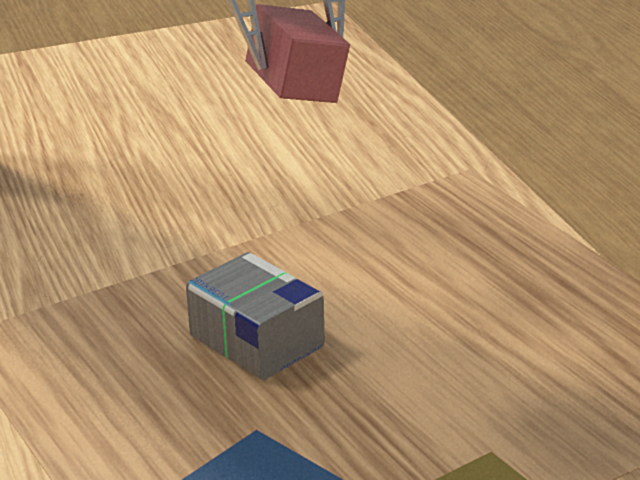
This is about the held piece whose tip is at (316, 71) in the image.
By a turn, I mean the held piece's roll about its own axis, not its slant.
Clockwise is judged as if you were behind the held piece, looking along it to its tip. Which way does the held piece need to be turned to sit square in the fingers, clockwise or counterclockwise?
clockwise
